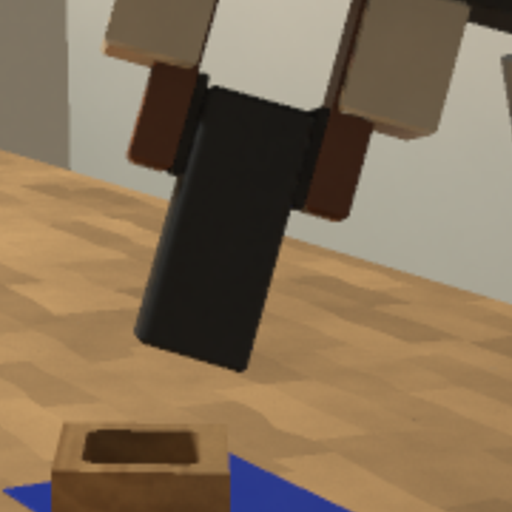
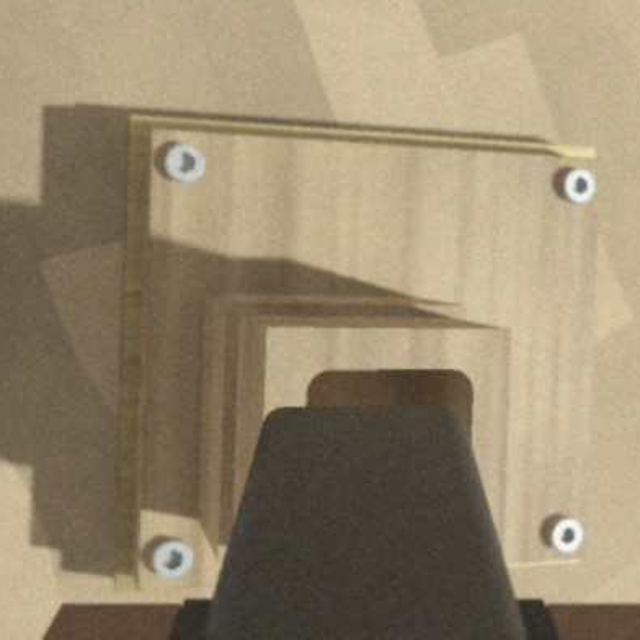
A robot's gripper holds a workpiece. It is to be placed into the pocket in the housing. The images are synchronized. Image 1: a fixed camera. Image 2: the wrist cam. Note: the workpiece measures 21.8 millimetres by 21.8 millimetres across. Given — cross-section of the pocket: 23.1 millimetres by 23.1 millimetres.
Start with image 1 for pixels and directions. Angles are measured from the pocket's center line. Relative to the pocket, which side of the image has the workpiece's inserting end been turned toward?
Left
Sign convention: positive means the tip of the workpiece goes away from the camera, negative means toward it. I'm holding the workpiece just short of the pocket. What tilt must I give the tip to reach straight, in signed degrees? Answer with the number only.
10
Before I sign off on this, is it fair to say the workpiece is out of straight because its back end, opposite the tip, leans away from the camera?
Yes
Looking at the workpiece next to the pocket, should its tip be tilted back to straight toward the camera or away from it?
Its tip should be tilted back away from the camera.
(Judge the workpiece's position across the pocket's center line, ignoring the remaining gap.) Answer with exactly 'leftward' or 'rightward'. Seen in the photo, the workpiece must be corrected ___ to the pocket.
leftward
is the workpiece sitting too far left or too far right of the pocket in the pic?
too far right
